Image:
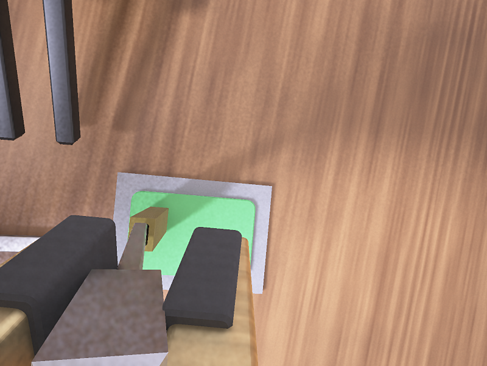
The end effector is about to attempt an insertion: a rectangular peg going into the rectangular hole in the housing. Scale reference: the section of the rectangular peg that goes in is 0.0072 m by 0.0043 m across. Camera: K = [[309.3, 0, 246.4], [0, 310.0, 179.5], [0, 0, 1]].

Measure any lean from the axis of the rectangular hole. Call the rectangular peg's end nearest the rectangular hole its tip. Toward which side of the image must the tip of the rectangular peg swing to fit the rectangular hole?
Right

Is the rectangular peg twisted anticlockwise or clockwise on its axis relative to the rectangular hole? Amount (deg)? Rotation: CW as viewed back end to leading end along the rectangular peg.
0.0°

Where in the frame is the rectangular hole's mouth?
(141, 234)

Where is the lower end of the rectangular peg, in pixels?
(139, 233)

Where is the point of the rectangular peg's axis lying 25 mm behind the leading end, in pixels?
(136, 250)

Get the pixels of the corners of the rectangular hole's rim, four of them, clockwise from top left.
(135, 222), (149, 223), (147, 246), (133, 245)

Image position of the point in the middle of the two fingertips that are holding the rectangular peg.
(155, 274)

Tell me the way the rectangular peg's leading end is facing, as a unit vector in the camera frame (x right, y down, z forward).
[-0.29, -0.01, 0.96]

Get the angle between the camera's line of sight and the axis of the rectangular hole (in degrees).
14.5

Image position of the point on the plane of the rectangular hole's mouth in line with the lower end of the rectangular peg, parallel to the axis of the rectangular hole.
(141, 231)
